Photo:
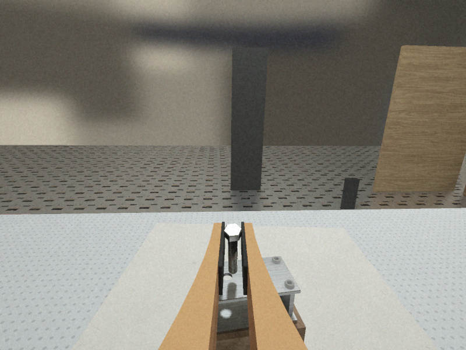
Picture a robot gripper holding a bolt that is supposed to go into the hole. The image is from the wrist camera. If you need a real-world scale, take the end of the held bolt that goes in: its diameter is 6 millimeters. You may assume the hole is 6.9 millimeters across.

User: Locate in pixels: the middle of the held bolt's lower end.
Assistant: (232, 270)
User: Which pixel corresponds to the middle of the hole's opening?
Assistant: (227, 276)
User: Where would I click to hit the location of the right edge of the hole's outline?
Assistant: (232, 276)
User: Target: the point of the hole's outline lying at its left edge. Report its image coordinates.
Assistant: (222, 276)
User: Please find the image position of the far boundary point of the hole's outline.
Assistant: (227, 272)
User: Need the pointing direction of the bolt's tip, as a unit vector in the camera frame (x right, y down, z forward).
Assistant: [0.00, 0.81, 0.59]
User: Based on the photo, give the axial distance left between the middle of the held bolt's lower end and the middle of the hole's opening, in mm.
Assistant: 9.0
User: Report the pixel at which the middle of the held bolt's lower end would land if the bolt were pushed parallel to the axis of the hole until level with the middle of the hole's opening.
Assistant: (232, 281)
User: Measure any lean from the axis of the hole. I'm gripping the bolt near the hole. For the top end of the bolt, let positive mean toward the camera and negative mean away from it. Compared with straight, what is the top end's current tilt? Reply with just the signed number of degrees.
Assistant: 18
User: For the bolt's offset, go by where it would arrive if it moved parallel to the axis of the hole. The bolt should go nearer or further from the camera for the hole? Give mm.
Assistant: Further, 5.0 mm.
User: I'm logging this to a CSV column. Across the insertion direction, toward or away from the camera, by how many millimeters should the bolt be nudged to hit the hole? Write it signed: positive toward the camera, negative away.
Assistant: -5.0
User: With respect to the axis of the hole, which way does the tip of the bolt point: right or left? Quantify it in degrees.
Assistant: 1° right
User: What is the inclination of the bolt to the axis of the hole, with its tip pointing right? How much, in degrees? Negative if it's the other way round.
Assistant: +1
